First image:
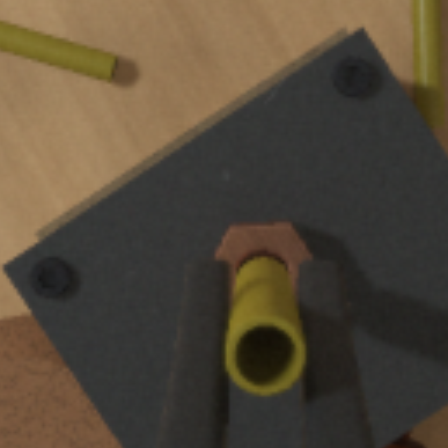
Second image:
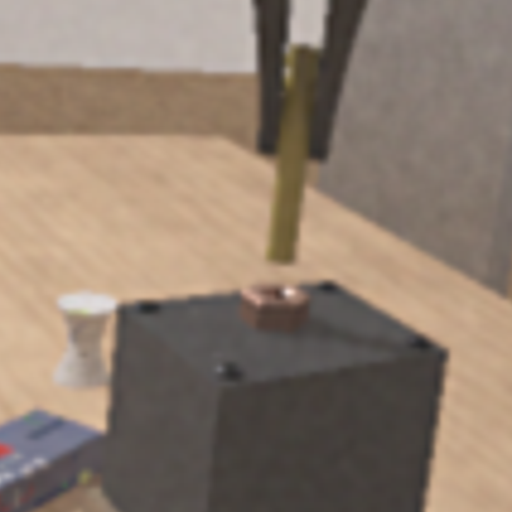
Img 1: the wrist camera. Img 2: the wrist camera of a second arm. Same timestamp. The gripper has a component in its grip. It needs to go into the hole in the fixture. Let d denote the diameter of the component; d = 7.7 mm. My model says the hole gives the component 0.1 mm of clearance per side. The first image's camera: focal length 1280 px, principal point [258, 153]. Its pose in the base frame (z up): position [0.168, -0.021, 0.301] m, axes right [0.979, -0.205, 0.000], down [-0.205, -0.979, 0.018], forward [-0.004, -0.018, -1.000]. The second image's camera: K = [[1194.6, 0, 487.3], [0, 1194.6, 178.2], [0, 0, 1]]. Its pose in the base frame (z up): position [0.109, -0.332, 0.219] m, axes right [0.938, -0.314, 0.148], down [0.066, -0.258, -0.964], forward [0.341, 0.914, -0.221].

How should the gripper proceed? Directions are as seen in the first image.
It's lined up and straight, so push it straight in.
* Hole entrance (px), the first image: [262, 278]
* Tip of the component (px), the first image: [263, 285]
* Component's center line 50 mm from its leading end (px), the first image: [265, 346]
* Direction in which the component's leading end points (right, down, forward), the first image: [0.00, -0.02, 1.00]
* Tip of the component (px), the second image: [280, 260]
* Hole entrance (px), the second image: [276, 292]
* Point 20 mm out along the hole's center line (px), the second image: [285, 217]
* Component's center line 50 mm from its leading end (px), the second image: [303, 66]
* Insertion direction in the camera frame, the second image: [-0.15, 0.96, 0.22]
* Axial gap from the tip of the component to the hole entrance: 8.7 mm
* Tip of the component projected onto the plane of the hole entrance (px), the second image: [277, 292]
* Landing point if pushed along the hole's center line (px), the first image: [263, 278]
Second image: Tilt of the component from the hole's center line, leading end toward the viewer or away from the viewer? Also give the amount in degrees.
0°
